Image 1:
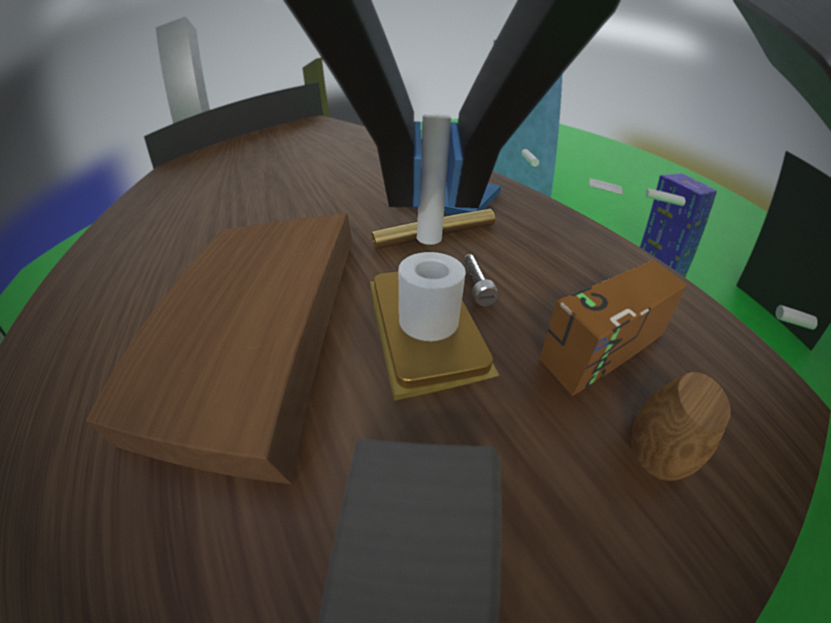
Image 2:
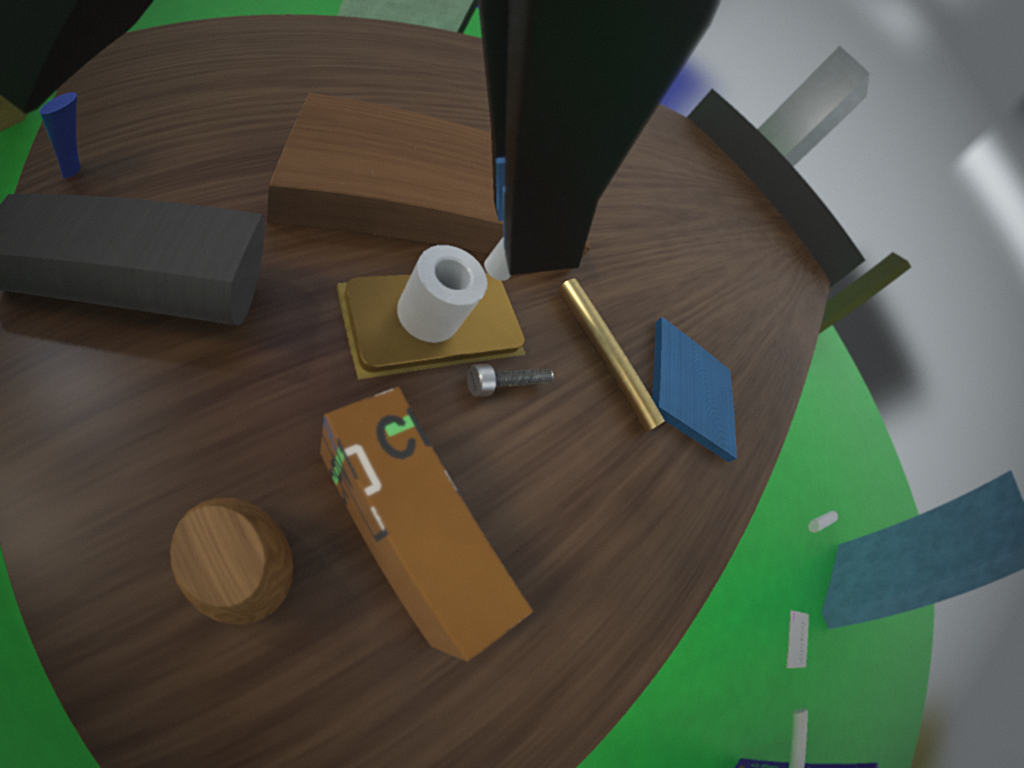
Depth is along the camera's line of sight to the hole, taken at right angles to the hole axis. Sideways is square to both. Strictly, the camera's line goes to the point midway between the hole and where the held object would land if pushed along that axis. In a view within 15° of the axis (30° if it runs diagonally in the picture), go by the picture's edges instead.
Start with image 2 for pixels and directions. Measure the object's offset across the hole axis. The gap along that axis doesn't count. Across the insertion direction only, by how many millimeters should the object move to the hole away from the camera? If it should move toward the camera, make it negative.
-7.8 mm
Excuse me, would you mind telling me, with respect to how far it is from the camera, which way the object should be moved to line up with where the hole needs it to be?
Nearer the camera
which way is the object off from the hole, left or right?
right
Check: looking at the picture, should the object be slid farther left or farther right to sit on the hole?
Farther left
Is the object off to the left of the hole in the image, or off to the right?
It's off to the right.
